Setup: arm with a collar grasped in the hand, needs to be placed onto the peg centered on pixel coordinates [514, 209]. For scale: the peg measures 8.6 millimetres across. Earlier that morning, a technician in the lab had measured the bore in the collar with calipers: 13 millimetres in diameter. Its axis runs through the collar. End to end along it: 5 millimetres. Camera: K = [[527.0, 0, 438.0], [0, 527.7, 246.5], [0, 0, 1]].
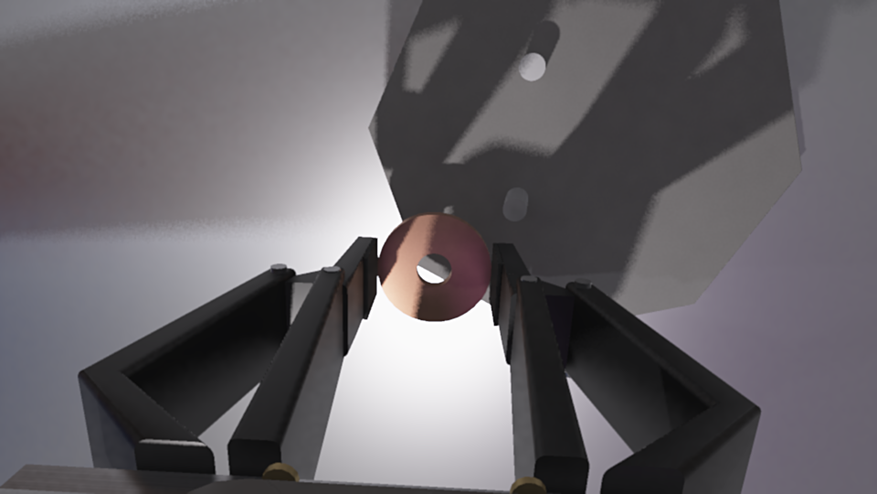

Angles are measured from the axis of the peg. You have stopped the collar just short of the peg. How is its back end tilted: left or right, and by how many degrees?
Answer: Right, 7.6°
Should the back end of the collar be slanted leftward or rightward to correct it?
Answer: It should be slanted leftward.
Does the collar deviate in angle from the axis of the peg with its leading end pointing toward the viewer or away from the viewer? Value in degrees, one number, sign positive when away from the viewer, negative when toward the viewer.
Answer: 6.1
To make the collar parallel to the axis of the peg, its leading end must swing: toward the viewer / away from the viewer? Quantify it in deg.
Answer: 6.1° toward
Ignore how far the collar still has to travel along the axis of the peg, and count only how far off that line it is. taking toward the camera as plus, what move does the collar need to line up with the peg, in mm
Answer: +30 mm
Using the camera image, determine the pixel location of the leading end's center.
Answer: (434, 266)
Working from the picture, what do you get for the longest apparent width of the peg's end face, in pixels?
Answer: 24
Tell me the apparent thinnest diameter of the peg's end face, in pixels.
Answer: 23
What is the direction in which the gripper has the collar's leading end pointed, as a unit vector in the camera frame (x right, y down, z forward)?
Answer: [0.03, -0.29, 0.96]
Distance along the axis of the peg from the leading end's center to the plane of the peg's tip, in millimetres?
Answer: 5 mm
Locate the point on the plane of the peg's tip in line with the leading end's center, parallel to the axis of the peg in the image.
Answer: (437, 261)
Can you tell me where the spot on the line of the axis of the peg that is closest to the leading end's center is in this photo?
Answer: (513, 213)
